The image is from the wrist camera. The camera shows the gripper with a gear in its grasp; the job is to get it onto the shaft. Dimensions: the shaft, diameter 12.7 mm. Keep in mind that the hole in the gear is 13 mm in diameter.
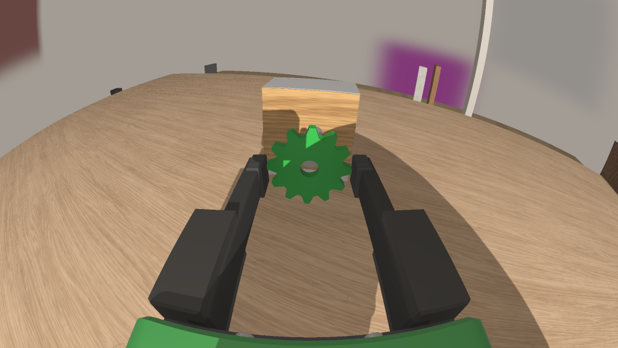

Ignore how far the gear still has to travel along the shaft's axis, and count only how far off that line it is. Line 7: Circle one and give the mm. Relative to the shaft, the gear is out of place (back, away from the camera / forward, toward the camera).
Back, away from the camera, 1 mm
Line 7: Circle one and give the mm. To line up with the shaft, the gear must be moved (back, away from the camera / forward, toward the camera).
Forward, toward the camera, 1 mm
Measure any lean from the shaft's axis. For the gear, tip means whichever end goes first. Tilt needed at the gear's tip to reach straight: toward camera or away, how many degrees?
Toward, 4.5°
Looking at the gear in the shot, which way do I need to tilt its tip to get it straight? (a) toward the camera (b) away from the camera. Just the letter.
a
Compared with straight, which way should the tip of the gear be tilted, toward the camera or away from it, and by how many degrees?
Toward the camera, 4.5°
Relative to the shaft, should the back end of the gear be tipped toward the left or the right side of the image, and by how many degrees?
Toward the left side, 4.8 degrees
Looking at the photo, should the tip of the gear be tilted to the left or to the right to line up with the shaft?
To the right.
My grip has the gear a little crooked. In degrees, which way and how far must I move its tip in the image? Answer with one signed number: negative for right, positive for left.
-4.8°
